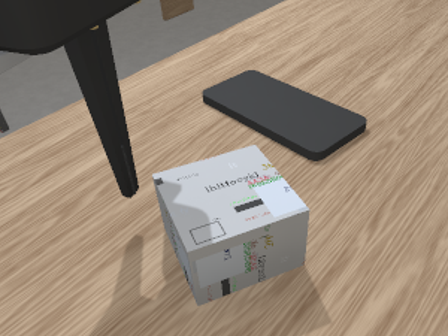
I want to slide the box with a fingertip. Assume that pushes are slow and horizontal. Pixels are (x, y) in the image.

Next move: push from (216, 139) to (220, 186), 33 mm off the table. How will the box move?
It slides along with almost no turn.
